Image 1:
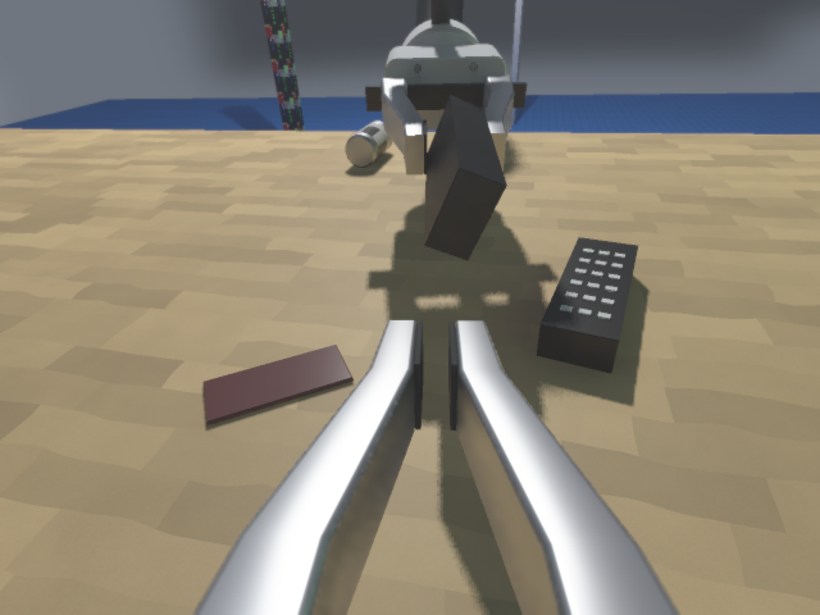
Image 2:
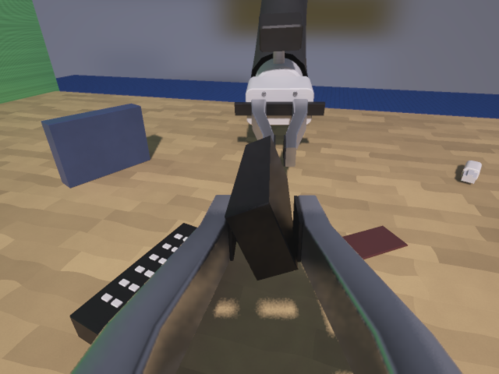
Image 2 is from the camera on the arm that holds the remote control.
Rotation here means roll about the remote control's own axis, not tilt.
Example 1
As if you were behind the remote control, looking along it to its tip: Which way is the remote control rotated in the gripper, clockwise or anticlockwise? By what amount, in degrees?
22° anticlockwise

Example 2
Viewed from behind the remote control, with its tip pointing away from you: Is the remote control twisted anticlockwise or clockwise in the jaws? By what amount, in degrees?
22° anticlockwise

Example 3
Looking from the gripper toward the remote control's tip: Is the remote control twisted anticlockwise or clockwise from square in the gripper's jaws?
anticlockwise

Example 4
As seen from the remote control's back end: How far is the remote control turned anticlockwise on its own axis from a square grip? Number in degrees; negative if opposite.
+22
